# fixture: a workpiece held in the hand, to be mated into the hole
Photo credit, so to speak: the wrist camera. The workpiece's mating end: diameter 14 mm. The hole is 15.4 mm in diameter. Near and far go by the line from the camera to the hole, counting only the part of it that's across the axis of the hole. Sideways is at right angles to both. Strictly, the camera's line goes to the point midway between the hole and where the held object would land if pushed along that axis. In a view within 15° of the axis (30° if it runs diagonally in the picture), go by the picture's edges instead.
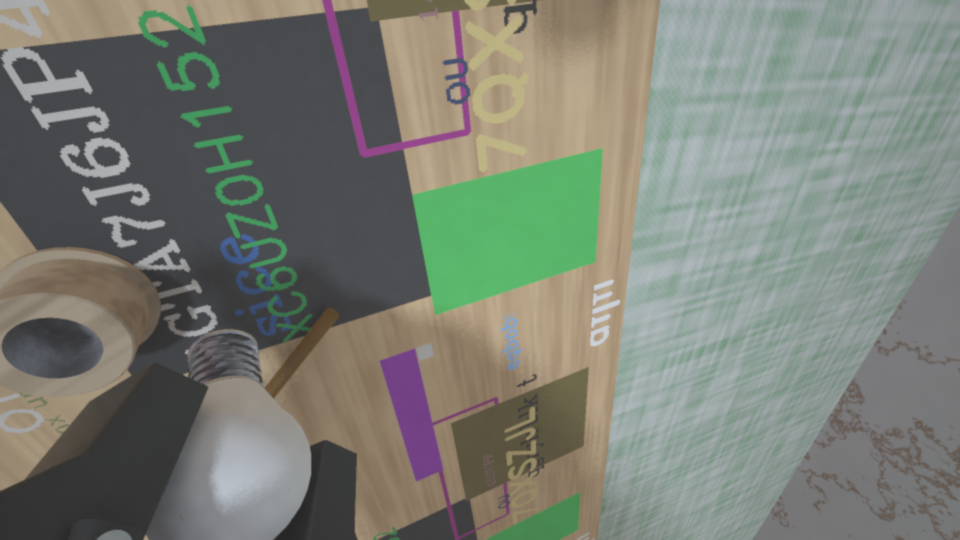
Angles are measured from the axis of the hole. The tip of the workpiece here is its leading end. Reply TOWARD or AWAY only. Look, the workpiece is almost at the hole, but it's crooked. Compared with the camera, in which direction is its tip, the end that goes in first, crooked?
TOWARD
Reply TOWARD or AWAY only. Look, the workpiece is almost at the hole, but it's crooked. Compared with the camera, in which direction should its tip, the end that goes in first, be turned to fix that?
AWAY
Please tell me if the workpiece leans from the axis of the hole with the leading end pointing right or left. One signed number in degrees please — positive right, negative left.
-9
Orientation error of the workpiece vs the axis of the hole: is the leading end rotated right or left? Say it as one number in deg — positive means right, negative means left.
-9
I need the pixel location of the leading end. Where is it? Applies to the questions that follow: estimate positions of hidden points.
(224, 349)
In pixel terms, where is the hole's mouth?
(54, 349)
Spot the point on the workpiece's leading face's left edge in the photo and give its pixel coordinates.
(189, 347)
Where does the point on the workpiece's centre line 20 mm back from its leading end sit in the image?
(228, 425)
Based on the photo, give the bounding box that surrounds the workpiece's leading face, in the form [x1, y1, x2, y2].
[188, 328, 257, 368]
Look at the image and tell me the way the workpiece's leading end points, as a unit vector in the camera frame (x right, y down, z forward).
[-0.42, -0.63, 0.65]
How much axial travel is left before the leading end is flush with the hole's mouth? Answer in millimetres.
4.0 mm
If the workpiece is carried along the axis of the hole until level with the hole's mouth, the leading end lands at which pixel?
(225, 338)
